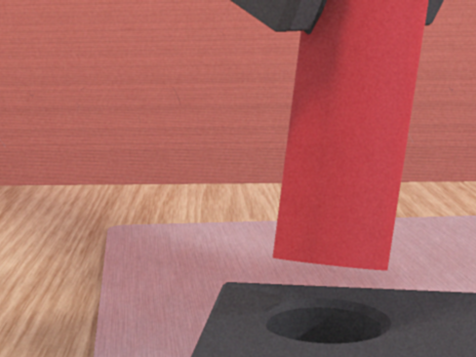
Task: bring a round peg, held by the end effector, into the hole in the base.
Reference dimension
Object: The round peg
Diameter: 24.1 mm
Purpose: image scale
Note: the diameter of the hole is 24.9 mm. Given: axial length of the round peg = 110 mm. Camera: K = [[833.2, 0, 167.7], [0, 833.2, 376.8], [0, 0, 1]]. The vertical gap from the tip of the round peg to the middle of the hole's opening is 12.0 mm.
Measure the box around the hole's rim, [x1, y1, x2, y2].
[266, 300, 383, 340]

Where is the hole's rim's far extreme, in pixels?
[325, 300]

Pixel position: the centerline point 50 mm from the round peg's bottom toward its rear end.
[363, 13]

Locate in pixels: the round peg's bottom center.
[329, 263]

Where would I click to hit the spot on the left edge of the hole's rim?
[266, 316]

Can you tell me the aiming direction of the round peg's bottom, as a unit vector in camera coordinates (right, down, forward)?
[-0.10, 0.98, 0.18]

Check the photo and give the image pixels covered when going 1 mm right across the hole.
4.7

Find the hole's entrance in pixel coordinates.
[324, 319]

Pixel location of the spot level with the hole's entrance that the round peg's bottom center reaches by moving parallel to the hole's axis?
[325, 317]

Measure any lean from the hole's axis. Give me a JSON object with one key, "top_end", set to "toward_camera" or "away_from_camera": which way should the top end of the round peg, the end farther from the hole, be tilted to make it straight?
{"top_end": "toward_camera"}

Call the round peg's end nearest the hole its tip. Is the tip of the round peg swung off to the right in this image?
No.

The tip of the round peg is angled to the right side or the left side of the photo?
It is angled to the left side.

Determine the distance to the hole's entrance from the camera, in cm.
18.3 cm

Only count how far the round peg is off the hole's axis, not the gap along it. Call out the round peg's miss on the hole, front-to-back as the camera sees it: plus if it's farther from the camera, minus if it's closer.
+1 mm

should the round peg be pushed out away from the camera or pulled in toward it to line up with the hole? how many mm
pulled in toward the camera, 1 mm

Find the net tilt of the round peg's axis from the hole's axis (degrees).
15.4 deg
